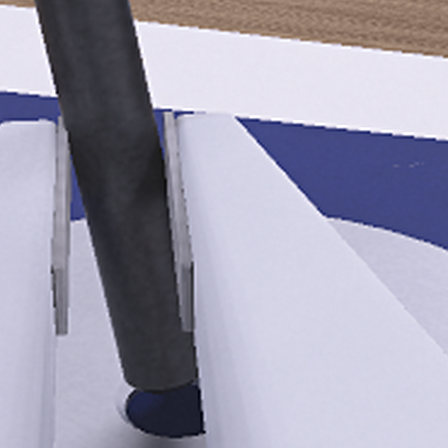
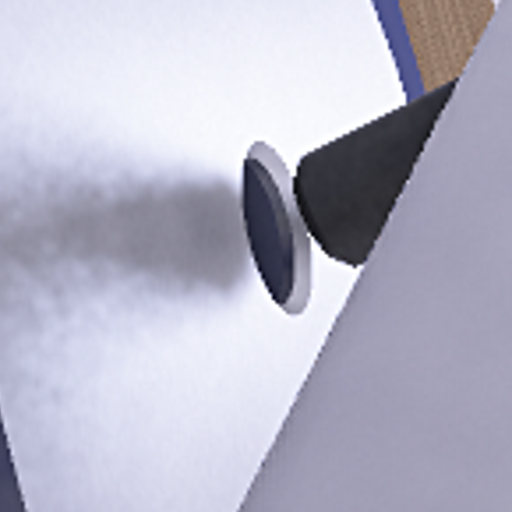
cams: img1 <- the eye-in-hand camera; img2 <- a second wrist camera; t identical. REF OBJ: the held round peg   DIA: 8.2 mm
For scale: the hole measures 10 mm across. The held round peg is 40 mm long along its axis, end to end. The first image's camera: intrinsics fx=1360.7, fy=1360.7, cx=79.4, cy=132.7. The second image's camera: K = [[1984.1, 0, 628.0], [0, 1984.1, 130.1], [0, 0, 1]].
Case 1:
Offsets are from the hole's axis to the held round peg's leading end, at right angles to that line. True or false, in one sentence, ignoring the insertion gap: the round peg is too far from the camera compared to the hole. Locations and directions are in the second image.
False, it is not too far from the camera.
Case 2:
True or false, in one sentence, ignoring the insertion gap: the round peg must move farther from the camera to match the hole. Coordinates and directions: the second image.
True, it must move farther from the camera.
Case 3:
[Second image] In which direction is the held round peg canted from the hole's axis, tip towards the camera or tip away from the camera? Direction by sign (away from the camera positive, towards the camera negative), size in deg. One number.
-1.5
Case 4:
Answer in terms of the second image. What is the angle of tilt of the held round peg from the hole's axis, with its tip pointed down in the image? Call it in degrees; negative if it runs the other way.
13.3
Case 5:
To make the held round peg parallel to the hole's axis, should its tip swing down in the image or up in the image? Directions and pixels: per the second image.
up
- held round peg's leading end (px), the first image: (167, 377)
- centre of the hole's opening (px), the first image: (176, 398)
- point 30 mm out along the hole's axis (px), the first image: (169, 120)
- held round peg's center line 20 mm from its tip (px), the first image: (123, 184)
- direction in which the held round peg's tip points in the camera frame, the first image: [0.22, 0.93, 0.28]
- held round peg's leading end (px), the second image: (317, 217)
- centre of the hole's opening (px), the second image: (278, 228)
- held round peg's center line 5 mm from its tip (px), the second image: (383, 184)
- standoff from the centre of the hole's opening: 3.2 mm
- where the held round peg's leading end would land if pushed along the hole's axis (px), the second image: (272, 228)
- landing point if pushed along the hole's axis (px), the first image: (168, 404)
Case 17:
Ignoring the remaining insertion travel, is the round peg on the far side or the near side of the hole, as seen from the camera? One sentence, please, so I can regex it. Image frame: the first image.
It is on the near side.
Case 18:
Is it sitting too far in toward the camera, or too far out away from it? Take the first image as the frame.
Too far in toward the camera
